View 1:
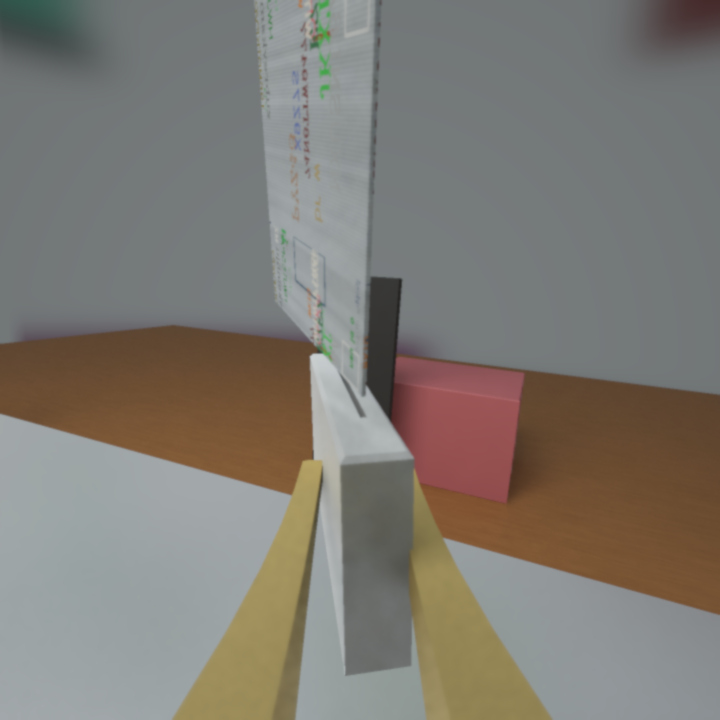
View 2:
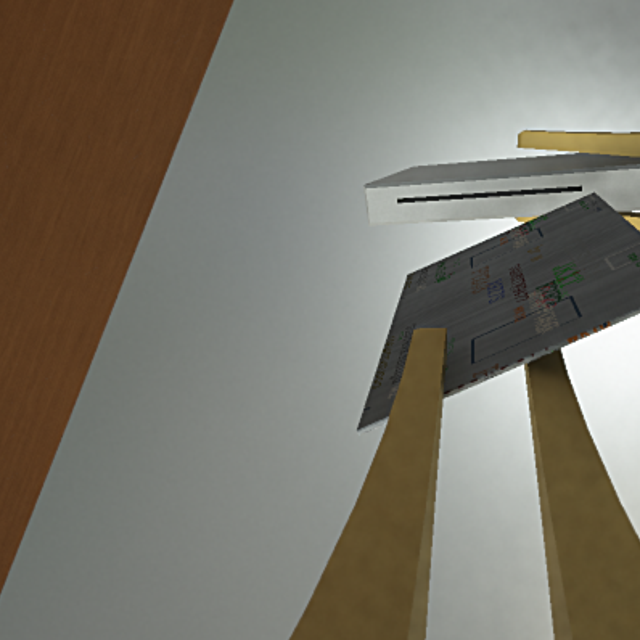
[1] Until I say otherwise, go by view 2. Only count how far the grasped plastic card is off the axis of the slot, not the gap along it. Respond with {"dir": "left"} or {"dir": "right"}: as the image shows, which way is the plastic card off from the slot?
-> {"dir": "right"}
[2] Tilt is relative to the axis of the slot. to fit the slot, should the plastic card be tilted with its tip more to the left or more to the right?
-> right
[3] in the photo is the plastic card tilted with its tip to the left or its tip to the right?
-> left
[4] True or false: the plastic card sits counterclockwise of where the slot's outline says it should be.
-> True.
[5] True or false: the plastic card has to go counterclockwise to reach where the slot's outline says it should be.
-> False.
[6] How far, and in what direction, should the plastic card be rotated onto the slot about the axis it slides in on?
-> 17.7 degrees clockwise
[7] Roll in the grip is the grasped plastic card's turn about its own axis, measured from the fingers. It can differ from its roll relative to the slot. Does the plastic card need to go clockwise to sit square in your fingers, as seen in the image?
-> Yes
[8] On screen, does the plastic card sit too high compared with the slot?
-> No
